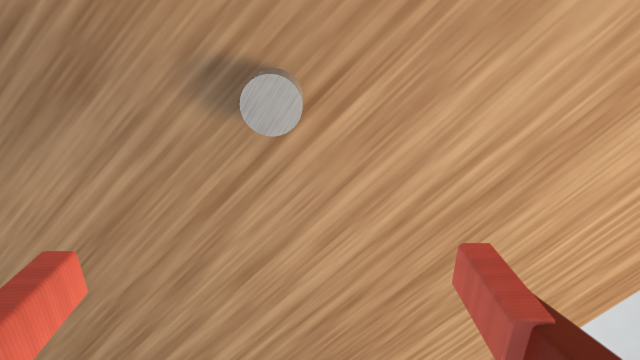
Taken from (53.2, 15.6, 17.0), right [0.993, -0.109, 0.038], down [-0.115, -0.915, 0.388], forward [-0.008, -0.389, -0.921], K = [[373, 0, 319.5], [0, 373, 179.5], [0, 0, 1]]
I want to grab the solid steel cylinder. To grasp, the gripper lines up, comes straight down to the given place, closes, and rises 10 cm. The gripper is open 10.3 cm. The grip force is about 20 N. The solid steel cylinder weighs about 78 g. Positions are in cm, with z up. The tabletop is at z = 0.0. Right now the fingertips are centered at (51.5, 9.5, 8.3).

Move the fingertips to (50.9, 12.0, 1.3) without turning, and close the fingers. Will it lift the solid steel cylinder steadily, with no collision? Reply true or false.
true

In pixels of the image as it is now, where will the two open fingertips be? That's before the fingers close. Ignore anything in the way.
(137, 122) and (380, 121)

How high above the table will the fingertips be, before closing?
1.3 cm

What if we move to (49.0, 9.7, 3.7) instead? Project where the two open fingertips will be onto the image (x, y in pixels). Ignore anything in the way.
(83, 202) and (349, 198)

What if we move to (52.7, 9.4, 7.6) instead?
(138, 256) and (485, 249)

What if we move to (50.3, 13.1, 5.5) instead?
(54, 123) and (386, 120)
